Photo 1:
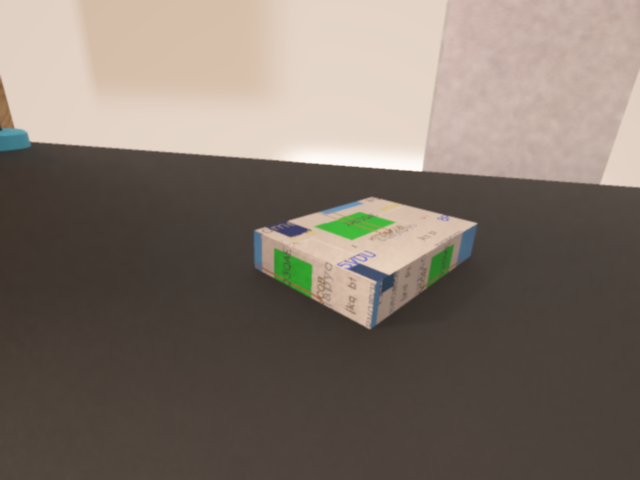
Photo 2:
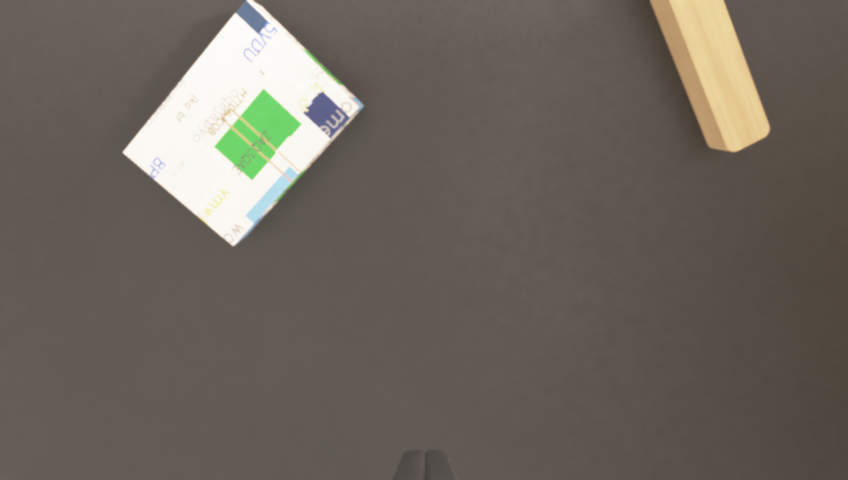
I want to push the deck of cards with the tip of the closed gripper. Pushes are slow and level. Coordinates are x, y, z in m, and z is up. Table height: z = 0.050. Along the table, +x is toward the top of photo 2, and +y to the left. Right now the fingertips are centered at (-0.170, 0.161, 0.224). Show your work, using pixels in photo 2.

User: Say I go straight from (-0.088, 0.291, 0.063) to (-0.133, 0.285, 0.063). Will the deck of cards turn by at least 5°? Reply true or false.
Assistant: Center of mass: (246, 128)
Path: (142, 74) to (168, 172)
Looking along the push, its line passes 0.041 m right of the center of mass.
Pushing on the right turns it counterclockwise.
Answer: true
